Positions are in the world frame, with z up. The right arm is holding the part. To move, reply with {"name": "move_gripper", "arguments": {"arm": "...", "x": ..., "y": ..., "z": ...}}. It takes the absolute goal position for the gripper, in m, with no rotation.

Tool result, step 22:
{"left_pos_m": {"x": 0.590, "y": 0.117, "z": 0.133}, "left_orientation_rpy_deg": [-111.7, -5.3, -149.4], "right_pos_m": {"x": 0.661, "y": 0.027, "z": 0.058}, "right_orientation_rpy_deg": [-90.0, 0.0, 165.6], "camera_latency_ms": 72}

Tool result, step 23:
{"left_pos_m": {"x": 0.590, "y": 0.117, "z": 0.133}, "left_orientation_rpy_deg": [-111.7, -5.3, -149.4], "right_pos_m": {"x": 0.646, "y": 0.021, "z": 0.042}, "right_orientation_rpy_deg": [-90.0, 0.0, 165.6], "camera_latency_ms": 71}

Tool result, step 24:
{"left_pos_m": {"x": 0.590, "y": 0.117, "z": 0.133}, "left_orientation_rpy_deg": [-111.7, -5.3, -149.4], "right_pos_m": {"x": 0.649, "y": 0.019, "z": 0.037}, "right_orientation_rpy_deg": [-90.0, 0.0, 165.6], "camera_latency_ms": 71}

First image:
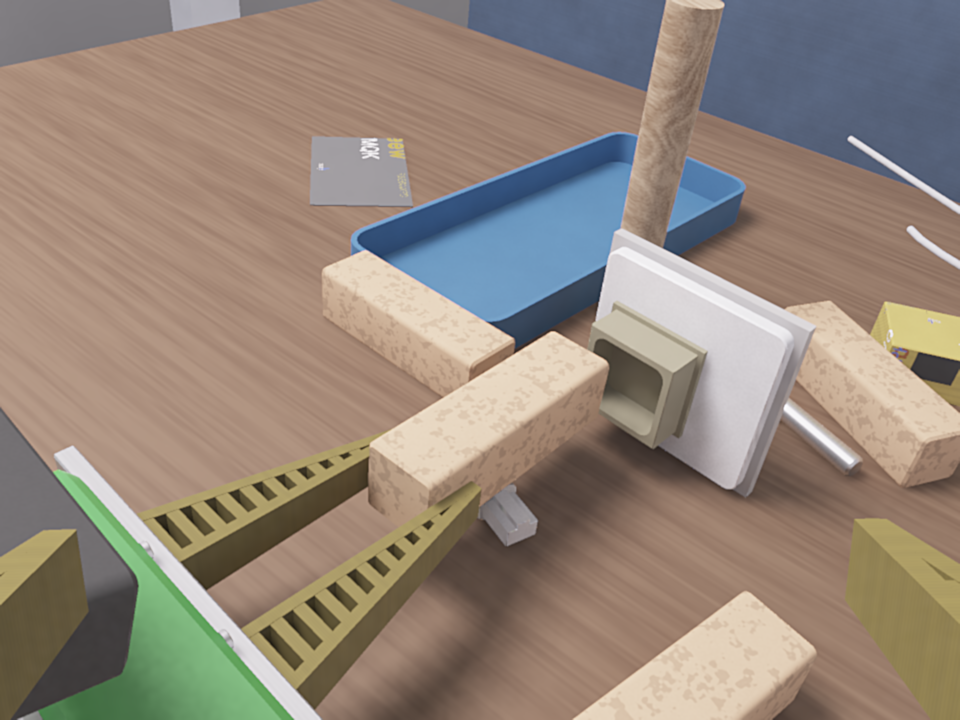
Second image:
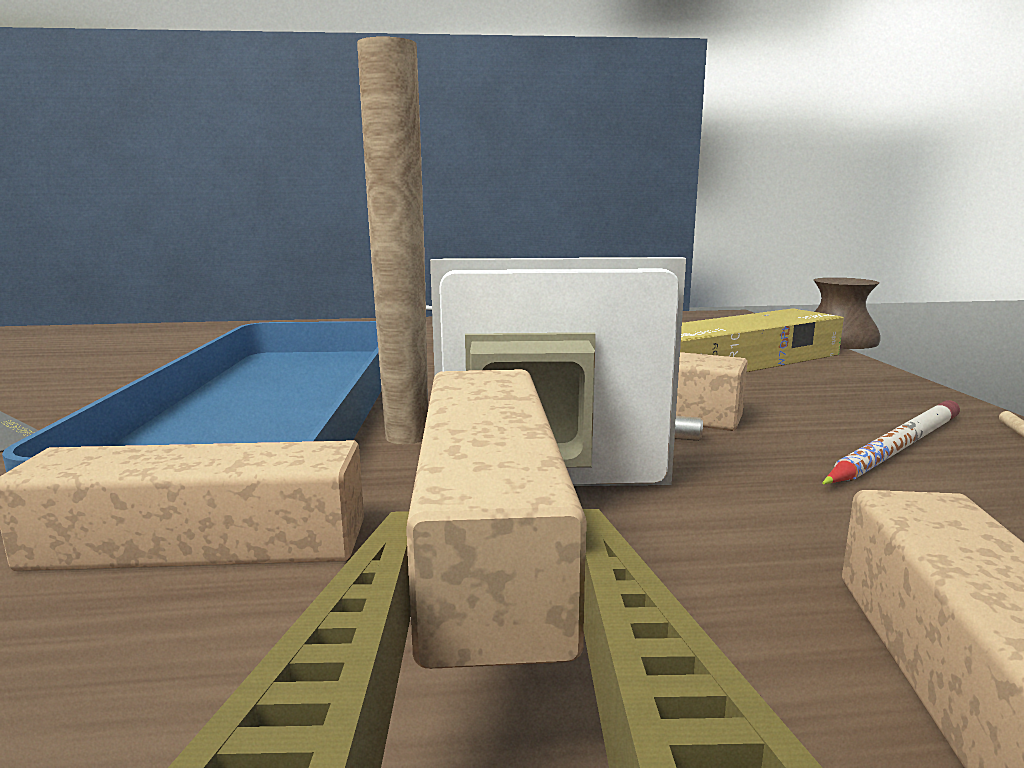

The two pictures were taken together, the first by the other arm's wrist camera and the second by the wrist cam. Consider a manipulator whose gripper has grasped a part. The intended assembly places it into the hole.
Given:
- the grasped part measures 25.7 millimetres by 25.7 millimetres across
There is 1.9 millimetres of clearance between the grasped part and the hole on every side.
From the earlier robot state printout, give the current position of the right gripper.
{"x": 0.649, "y": 0.019, "z": 0.037}
